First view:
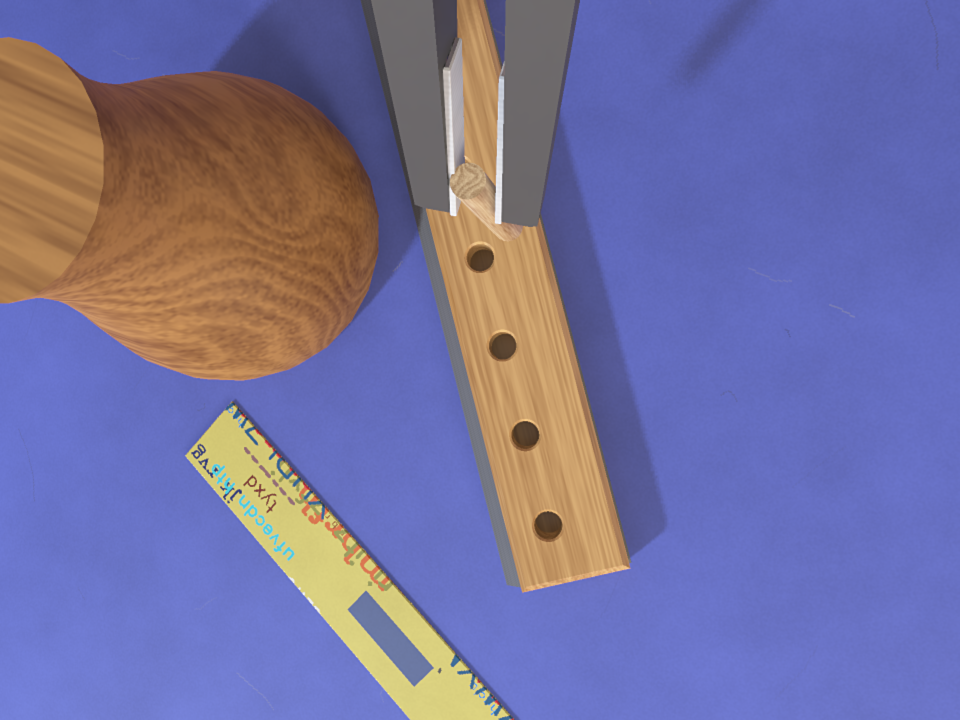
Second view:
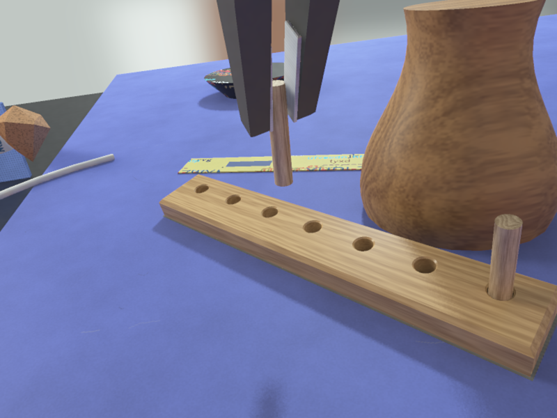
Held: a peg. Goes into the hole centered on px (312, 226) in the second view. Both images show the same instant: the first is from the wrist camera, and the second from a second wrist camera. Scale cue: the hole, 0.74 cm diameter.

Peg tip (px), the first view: (508, 226)
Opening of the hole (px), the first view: (480, 257)
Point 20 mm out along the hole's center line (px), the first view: (471, 243)
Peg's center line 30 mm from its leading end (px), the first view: (476, 190)
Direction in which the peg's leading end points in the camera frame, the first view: [0.24, 0.05, 0.97]
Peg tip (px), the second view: (283, 182)
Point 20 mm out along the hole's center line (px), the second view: (304, 186)
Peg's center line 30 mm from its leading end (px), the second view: (276, 102)
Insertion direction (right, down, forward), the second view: [0.21, 0.80, 0.56]
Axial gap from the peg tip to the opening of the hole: 28.2 mm
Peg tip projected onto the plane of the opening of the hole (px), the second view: (298, 240)
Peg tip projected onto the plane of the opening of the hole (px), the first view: (515, 248)
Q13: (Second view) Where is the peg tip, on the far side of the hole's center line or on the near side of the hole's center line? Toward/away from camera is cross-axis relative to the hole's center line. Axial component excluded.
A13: Near side
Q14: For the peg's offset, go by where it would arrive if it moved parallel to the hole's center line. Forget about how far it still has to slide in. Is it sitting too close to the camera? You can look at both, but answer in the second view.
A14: Yes
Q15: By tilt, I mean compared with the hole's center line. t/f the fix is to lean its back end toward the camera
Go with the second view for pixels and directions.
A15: true
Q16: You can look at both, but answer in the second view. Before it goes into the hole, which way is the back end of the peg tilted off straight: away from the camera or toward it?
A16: The back end is tilted 3° away from the camera.
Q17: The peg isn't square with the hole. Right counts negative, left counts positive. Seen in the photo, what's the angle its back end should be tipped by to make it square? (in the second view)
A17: 7°
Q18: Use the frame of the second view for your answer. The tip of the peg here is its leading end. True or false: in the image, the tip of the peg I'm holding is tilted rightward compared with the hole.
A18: False
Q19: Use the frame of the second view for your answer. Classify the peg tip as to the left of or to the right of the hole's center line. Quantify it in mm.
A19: Left, 7.1 mm
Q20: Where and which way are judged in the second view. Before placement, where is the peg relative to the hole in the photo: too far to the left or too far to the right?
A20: It's too far to the left.
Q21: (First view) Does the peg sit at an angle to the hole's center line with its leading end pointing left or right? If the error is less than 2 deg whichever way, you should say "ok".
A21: Right
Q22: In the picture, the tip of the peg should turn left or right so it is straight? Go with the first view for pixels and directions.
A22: left
